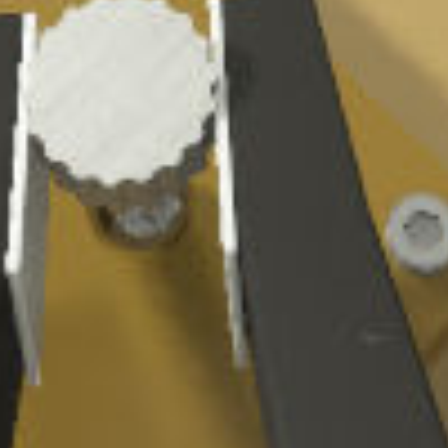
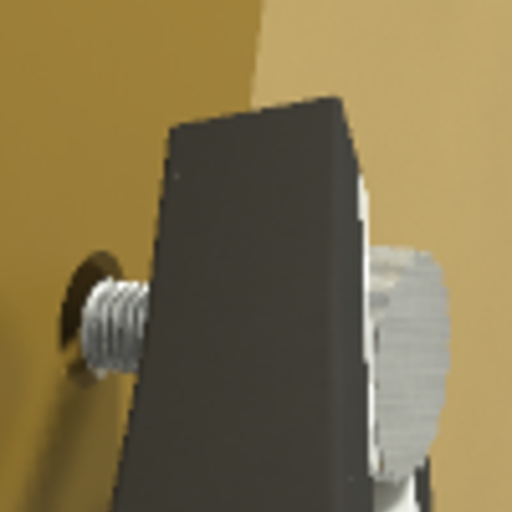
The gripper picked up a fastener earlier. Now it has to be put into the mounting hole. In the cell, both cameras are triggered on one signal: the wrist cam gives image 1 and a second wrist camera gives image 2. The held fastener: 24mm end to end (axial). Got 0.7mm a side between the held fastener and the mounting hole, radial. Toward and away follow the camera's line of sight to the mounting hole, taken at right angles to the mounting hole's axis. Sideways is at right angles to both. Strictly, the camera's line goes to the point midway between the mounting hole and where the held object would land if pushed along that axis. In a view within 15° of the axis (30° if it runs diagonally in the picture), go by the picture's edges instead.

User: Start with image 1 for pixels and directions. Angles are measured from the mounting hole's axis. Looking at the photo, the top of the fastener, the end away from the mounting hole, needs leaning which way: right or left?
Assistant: left
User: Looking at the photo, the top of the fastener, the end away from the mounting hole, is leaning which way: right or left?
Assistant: right
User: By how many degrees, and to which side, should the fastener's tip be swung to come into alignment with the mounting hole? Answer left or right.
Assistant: 2 degrees, right
